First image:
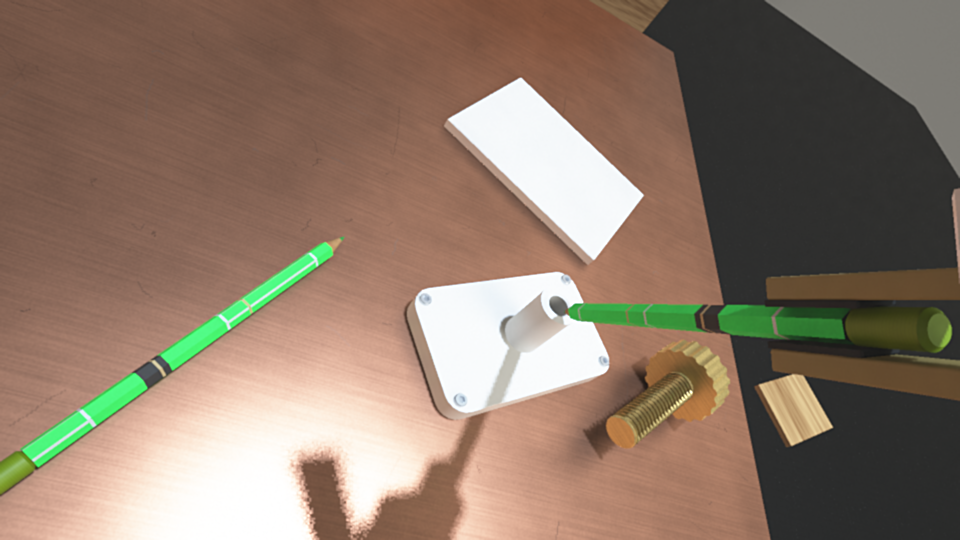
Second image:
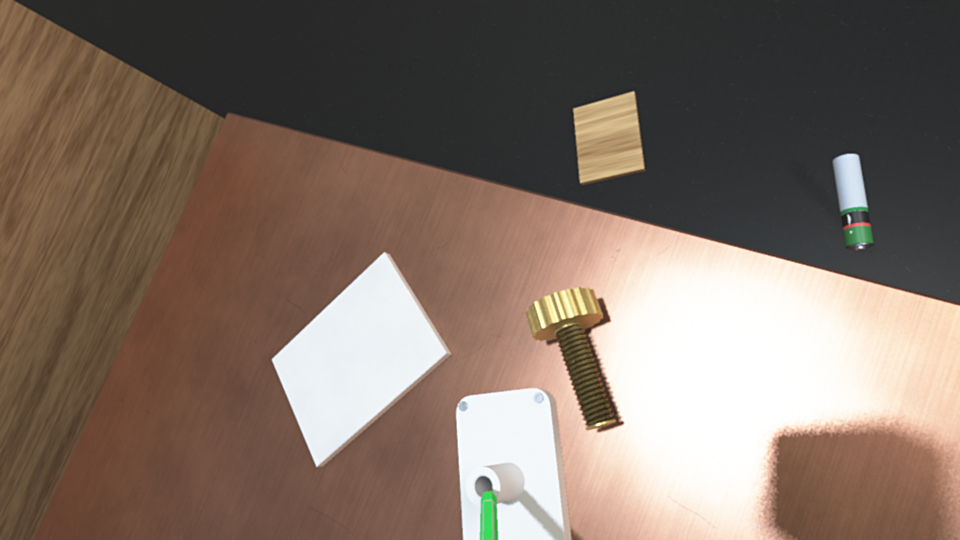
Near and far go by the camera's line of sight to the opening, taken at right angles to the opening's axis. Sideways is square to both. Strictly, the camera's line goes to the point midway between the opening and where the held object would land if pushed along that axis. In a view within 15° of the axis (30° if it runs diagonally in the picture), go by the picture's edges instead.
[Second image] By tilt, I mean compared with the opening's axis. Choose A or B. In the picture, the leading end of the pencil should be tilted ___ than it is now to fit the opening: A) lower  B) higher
A

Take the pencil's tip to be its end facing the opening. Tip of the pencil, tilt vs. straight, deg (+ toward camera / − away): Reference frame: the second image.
-22°

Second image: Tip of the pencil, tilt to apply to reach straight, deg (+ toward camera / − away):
22°

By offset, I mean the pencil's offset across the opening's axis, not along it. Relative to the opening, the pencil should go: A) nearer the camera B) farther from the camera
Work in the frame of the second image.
B

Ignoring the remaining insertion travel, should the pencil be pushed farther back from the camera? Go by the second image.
Yes.

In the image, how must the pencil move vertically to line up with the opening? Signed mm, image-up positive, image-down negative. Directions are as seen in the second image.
+1.5 mm
